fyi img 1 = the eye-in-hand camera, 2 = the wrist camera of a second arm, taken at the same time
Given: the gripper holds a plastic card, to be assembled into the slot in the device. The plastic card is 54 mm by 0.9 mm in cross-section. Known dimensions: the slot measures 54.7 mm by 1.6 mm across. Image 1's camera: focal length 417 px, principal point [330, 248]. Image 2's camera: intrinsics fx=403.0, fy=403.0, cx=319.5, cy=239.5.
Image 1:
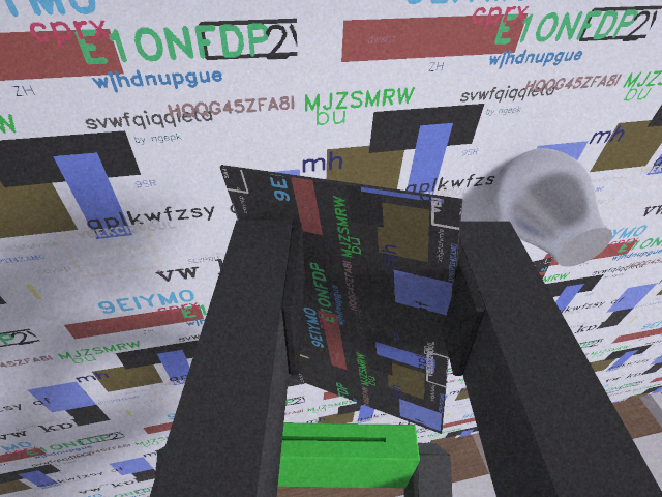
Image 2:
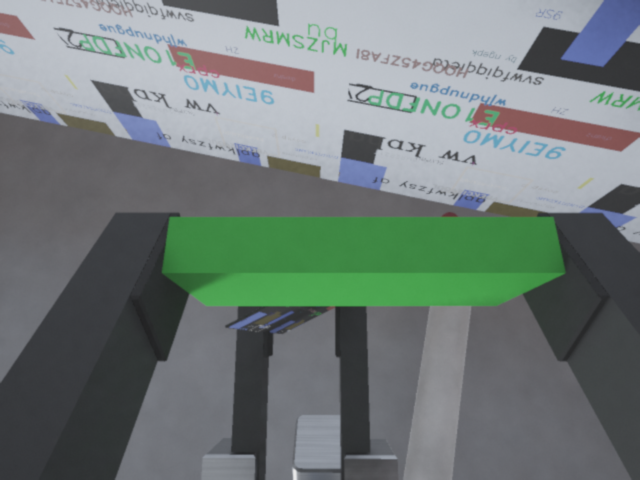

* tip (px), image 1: [360, 402]
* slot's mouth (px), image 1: [312, 438]
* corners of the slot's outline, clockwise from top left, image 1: [241, 435], [383, 437], [383, 441], [240, 439]
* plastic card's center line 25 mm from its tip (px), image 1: [353, 358]
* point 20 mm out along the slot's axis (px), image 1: [311, 416]
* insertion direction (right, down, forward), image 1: [-0.02, 0.70, 0.72]
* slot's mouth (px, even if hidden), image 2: [340, 283]
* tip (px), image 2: [291, 293]
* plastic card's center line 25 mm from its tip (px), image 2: [304, 300]
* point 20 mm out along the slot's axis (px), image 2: [337, 297]
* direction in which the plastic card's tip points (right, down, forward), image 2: [-0.15, -0.25, -0.96]
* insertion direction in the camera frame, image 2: [0.00, -0.35, -0.94]
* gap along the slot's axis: 25.1 mm
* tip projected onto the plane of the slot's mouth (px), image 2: [285, 274]
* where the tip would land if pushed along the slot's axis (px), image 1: [355, 431]

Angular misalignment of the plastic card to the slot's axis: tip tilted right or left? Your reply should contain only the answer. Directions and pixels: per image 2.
left

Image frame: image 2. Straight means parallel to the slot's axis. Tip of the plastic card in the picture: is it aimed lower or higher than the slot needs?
lower

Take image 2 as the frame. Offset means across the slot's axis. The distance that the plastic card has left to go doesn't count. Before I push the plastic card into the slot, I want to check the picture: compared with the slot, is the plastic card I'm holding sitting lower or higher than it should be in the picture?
higher

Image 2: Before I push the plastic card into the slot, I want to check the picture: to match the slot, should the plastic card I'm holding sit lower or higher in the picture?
lower

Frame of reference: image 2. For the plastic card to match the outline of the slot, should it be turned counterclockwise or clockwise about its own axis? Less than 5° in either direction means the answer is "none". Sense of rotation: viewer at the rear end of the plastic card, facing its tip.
counterclockwise

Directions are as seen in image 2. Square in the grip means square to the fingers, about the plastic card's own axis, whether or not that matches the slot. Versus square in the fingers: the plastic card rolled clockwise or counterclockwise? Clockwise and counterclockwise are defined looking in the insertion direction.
clockwise

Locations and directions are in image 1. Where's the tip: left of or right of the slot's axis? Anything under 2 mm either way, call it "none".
right

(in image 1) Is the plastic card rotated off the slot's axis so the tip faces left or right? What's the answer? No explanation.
right
